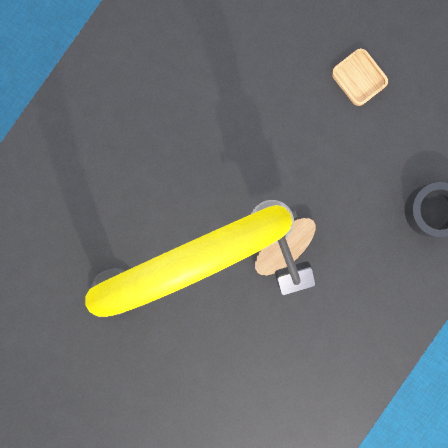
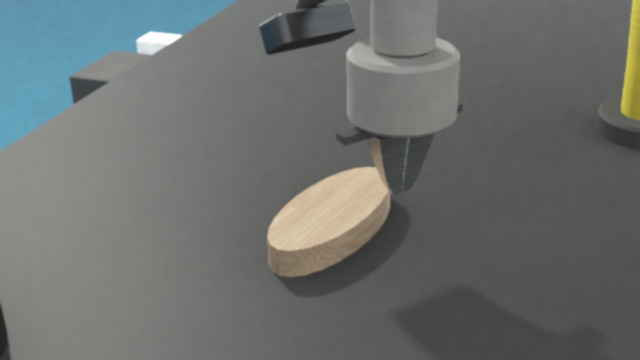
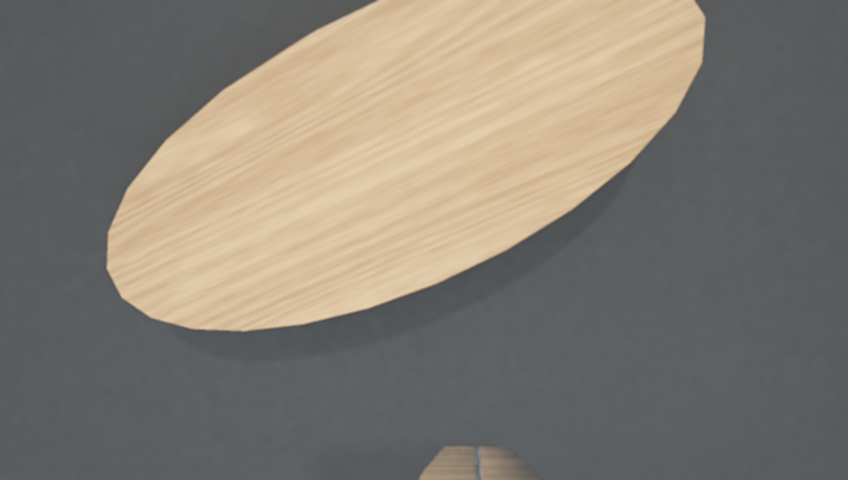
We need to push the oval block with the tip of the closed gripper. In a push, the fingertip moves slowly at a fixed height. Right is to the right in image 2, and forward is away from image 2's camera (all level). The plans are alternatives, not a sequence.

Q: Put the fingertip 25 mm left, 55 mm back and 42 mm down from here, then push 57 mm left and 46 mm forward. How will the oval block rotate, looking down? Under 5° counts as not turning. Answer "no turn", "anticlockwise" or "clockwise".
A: clockwise

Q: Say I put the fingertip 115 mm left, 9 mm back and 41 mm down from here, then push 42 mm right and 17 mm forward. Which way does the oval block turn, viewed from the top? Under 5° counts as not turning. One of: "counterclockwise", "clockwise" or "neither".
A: counterclockwise

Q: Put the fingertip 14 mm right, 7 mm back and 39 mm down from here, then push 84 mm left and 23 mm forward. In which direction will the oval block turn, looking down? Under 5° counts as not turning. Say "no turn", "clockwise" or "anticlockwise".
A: clockwise

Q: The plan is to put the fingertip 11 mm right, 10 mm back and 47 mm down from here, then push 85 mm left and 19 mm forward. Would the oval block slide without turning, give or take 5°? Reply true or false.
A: false

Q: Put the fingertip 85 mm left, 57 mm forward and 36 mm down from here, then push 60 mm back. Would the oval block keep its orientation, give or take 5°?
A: No

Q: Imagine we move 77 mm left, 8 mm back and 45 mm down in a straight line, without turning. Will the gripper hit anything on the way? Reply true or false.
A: true

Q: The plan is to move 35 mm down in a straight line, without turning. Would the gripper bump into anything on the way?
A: No

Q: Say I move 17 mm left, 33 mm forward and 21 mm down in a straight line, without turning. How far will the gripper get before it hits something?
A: All the way

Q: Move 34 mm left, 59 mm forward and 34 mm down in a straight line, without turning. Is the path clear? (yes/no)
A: no

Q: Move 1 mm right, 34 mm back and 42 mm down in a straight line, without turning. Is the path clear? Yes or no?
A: Yes
